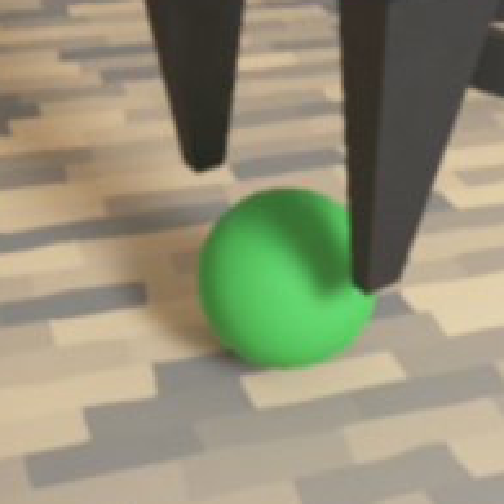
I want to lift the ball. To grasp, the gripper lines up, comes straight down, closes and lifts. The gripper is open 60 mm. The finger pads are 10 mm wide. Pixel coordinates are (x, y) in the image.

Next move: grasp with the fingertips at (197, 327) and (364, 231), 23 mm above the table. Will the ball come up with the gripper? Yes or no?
Yes
